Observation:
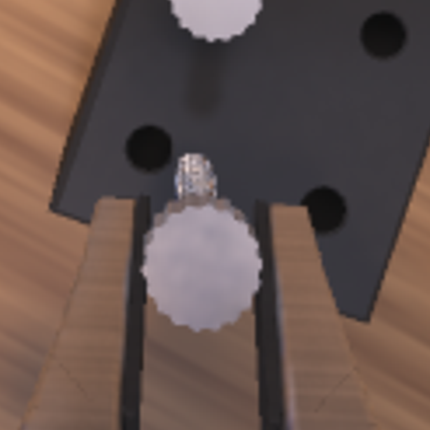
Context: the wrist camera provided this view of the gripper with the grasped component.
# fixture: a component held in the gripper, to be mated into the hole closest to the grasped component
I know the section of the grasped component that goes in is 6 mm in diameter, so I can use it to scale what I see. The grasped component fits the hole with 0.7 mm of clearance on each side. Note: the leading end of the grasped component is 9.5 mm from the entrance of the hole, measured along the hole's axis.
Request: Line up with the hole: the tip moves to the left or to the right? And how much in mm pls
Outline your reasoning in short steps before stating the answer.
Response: Tip at (194,172), hole at (149,149)
Gap along the axis ≈ 9.5 mm
Pushed straight in, it lands at (192,149)
Its miss has a component of 42.4 px to the right
Scale that way ≈ 5.97 px/mm
Offset = 42.4 / 5.97 = 7.1 mm
Answer: 7.1 mm left

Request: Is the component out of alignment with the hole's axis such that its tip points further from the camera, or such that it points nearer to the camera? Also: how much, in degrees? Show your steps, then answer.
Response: Tip at (194,172)
30 mm back along its center line: (200,240)
If it were straight, that would be at (203,264)
The difference has a component of 23.3 px nearer to the camera
At about 7.89 px/mm, that's 23.3 / 7.89 = 3.0 mm
Its rear end leans asin(3.0 / 30) = 6° that way, so its tip points further from the camera
Answer: 6 deg further
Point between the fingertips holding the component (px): (201,220)
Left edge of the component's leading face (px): (175,172)
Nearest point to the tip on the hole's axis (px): (149,171)
